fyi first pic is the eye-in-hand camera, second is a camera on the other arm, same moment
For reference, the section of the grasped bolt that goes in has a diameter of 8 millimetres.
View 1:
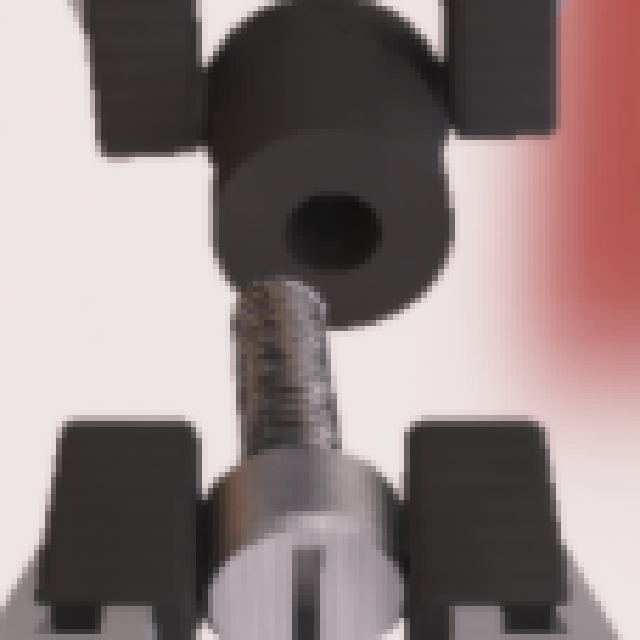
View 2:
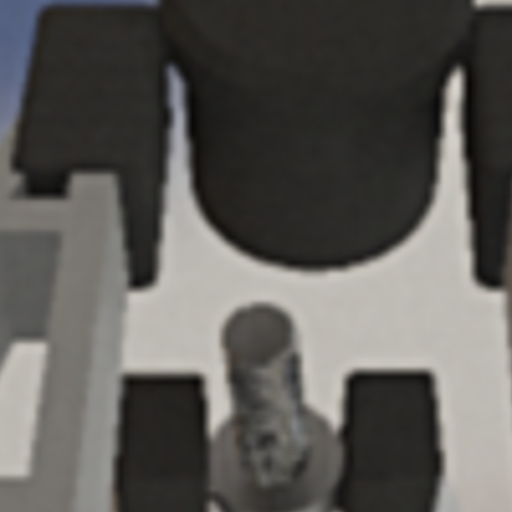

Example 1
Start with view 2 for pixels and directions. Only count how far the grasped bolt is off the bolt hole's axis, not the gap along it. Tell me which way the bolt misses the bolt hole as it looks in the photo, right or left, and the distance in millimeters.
Left, 5.4 millimeters

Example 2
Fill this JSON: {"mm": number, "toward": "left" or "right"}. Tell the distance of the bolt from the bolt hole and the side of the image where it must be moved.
{"mm": 5.4, "toward": "right"}

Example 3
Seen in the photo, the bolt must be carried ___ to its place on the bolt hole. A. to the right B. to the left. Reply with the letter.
A

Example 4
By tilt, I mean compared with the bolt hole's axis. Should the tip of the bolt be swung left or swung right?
It should be swung right.

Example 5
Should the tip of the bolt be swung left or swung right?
It should be swung right.

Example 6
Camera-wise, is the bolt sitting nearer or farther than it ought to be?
nearer

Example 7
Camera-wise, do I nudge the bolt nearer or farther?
farther

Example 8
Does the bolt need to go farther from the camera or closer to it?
Farther from the camera, by 5.0 mm.
